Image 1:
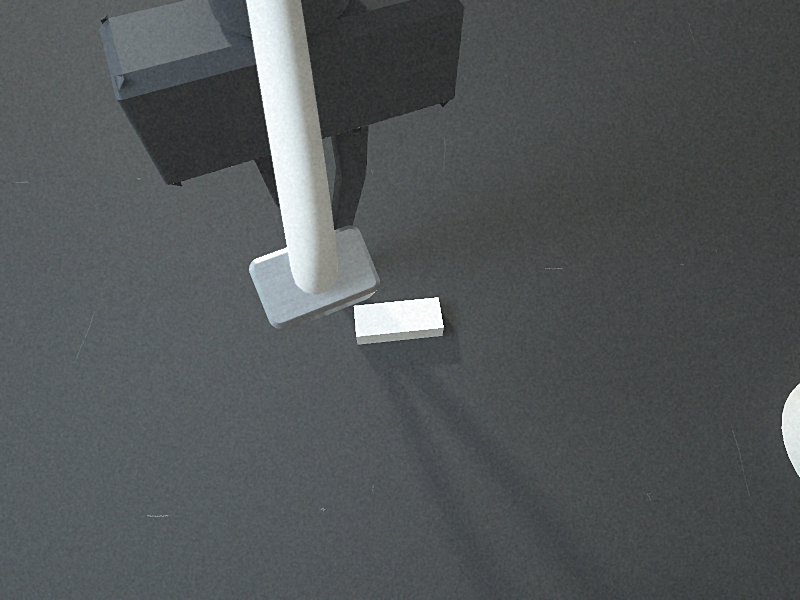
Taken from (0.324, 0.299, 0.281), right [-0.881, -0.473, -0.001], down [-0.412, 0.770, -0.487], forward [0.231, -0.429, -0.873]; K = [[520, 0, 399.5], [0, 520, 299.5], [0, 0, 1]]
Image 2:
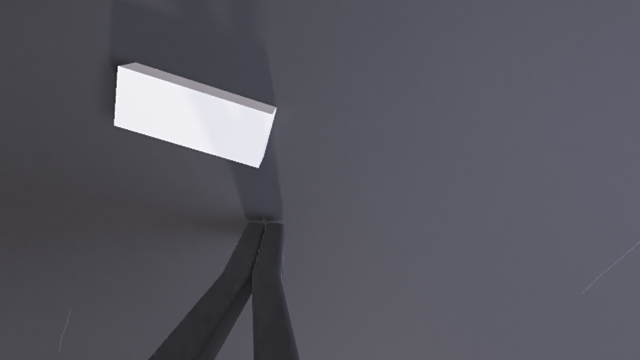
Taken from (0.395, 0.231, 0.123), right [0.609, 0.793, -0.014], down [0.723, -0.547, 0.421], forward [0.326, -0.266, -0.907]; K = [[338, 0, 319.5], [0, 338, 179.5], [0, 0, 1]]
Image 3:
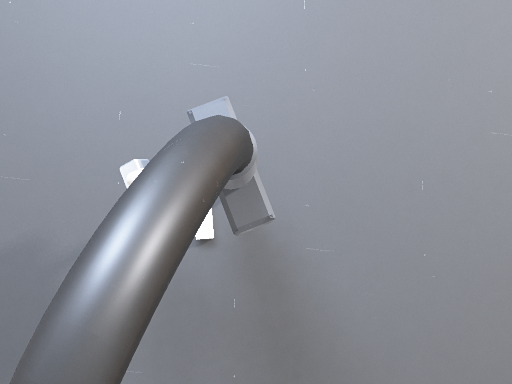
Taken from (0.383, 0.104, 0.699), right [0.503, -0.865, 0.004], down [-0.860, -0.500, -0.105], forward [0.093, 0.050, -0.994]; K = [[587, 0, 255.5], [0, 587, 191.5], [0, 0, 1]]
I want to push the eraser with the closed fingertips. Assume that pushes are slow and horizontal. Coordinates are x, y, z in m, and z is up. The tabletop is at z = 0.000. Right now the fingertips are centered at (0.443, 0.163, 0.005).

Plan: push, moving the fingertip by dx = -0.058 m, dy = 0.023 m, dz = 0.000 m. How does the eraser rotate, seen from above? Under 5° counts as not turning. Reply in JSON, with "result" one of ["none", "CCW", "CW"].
{"result": "CCW"}
